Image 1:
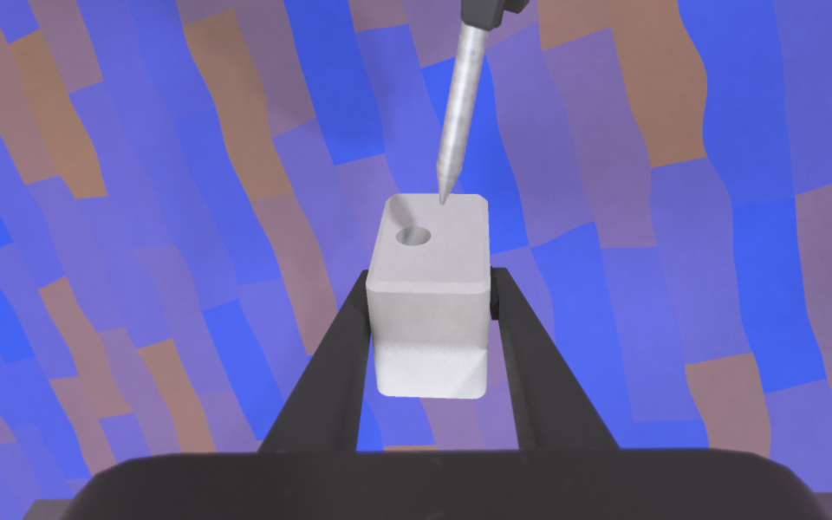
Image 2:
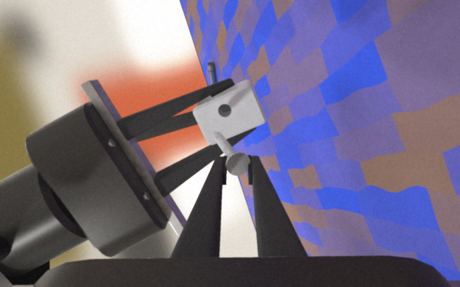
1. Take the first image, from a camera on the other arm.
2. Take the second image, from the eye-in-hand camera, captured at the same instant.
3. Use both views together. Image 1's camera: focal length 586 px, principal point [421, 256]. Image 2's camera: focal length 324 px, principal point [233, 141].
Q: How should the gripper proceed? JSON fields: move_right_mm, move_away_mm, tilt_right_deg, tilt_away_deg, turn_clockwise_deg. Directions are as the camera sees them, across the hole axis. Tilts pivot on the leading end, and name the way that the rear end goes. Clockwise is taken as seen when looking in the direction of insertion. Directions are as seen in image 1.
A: {"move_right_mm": -5.5, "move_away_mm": 8.2, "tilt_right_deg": -12, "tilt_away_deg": -13, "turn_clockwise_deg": 0}
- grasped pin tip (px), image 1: [441, 204]
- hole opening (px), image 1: [413, 235]
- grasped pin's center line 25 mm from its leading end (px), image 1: [469, 58]
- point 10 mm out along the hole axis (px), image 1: [411, 191]
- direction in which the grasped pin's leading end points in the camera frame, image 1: [-0.16, 0.91, 0.37]
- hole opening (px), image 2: [224, 110]
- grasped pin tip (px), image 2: [214, 132]
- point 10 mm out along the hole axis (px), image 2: [223, 114]
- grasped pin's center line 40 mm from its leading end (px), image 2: [238, 163]
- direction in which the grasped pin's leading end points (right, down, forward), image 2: [-0.28, -0.34, 0.90]
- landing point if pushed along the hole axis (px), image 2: [216, 126]
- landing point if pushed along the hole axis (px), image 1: [442, 258]
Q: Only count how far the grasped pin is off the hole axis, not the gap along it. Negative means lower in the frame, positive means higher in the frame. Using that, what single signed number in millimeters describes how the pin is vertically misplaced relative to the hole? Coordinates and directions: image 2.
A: -8.8 mm
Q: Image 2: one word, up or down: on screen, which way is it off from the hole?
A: down
